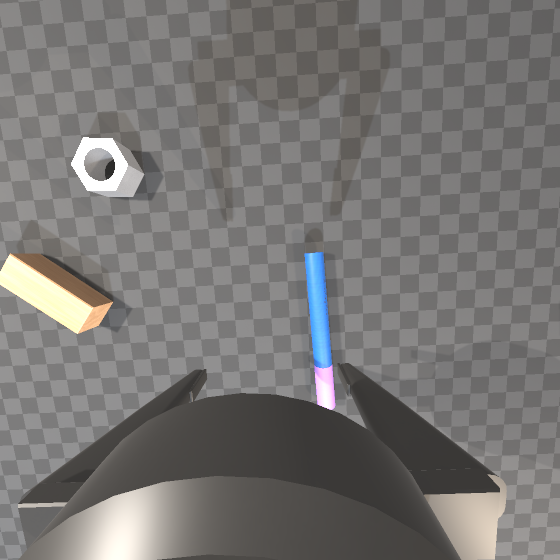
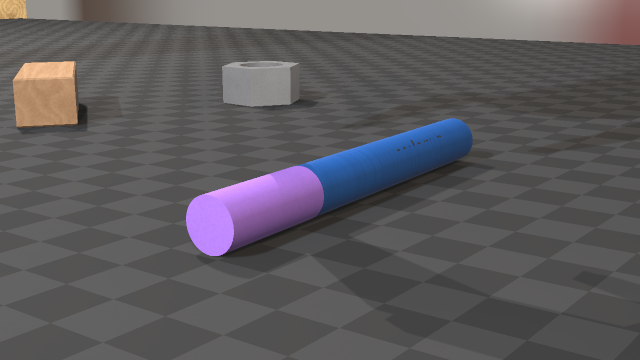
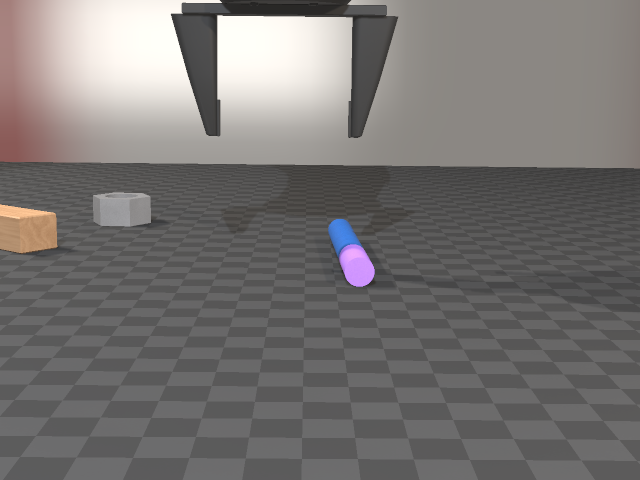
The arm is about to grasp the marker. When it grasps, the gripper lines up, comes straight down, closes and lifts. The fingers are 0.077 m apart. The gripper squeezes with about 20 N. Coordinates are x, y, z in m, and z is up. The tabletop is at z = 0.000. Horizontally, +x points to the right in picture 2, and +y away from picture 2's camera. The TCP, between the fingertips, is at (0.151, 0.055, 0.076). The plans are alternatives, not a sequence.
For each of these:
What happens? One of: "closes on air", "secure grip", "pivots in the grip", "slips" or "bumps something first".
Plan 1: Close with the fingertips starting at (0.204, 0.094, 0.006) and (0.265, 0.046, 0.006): secure grip
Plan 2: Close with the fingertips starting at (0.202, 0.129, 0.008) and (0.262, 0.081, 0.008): closes on air
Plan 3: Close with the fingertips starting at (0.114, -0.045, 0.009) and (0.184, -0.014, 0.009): slips
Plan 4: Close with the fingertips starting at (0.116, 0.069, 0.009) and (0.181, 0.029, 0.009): bumps something first
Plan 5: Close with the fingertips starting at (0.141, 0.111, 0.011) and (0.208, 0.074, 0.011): bumps something first
